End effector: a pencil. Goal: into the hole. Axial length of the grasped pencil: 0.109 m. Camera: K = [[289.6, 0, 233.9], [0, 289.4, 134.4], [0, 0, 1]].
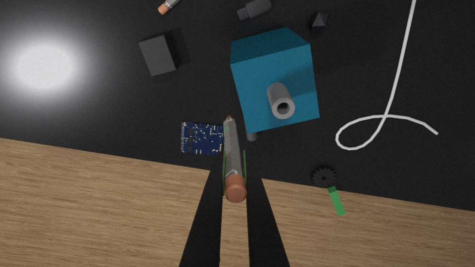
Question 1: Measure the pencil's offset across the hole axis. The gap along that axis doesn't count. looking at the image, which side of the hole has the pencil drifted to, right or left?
left
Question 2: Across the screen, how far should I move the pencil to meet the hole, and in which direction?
43 mm to the right
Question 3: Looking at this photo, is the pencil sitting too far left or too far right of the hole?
It's sitting too far left.
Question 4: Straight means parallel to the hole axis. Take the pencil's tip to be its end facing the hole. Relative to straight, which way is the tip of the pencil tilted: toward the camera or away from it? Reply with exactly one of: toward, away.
away
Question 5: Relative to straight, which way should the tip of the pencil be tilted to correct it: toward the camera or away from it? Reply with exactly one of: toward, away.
toward
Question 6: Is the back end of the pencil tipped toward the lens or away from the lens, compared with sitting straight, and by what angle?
Toward the lens, 4°
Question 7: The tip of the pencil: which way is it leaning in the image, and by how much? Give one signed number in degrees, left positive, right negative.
3°
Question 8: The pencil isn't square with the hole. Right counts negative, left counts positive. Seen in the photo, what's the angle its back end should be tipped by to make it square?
3°
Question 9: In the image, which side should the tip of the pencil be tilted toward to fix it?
Right
